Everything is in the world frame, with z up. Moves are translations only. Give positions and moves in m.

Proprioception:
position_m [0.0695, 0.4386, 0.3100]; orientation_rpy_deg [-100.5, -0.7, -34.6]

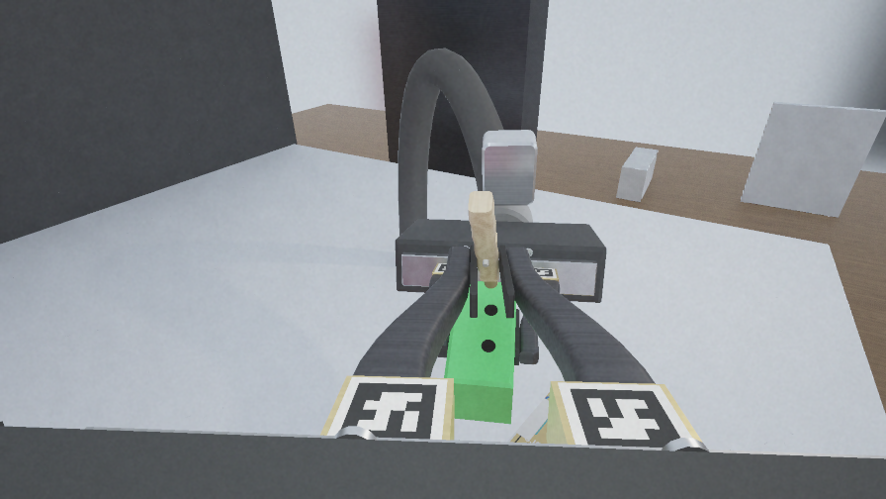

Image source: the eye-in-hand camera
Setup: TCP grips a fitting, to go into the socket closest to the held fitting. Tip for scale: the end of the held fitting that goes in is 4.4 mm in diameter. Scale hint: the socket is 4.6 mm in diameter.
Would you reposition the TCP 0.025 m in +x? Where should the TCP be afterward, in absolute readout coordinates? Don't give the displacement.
[0.0945, 0.4386, 0.3100]
